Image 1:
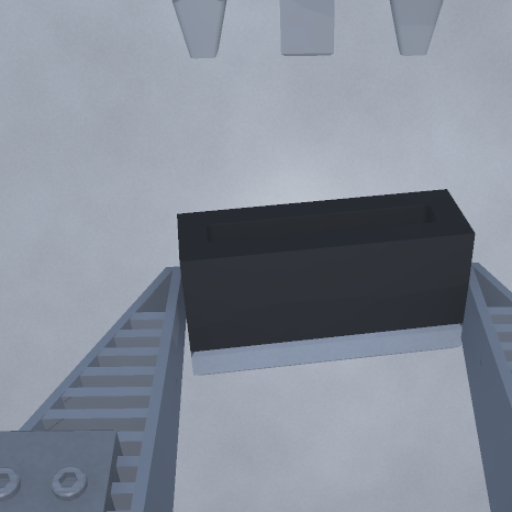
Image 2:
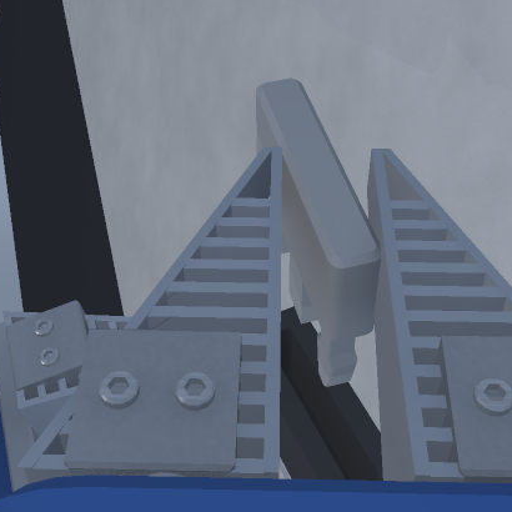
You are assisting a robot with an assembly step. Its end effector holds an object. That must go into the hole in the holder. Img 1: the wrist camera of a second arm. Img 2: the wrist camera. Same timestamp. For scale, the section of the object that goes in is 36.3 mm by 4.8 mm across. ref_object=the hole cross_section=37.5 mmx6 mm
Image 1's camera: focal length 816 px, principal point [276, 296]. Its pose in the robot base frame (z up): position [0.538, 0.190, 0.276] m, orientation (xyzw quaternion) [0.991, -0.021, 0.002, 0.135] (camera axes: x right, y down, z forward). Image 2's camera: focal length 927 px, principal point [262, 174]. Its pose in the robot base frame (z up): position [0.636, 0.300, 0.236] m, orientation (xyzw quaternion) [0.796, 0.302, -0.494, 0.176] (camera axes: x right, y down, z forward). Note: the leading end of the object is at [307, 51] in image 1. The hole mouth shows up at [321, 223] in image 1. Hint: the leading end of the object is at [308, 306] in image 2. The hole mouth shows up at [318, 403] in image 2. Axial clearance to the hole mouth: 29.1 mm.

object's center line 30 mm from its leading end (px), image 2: [313, 184]
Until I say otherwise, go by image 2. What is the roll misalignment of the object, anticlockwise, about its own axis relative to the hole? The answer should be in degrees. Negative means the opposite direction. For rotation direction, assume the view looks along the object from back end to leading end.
-10
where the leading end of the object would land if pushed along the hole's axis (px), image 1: [310, 230]
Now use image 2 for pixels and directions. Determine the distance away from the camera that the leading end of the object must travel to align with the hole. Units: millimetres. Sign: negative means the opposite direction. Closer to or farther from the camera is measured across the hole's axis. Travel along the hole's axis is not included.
-1
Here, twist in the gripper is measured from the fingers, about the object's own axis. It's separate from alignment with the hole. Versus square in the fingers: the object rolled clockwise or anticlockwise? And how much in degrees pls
anticlockwise, 17 deg
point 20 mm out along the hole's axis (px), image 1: [320, 106]
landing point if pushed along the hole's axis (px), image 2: [304, 398]
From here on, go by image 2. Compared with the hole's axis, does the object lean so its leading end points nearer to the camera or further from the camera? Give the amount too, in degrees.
0 deg
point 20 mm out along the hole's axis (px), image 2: [322, 342]
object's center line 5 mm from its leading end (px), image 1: [307, 15]
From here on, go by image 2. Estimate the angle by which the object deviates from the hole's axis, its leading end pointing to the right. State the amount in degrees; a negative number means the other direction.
0
